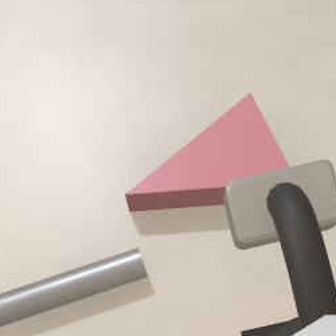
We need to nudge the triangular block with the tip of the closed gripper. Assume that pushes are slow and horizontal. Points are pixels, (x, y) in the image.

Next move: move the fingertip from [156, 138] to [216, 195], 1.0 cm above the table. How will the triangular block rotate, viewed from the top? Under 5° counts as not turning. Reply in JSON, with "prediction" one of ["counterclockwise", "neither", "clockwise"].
{"prediction": "counterclockwise"}
